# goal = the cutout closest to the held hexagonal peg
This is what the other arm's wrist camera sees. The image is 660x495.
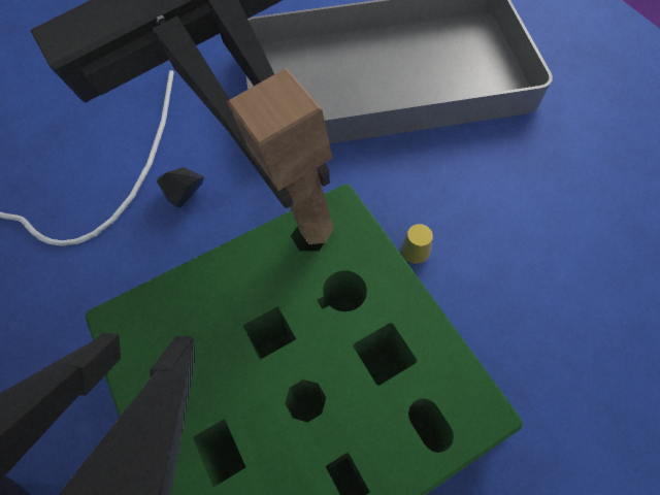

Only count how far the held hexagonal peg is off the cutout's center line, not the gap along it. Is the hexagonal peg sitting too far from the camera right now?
Yes
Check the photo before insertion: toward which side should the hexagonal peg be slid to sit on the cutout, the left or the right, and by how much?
The left, 4.7 mm
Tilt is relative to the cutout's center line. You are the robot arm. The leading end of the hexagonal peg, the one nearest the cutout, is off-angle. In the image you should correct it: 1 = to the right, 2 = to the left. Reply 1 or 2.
2
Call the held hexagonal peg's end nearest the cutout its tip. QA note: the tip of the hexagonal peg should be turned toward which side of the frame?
Left
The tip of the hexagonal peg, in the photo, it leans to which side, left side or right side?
right
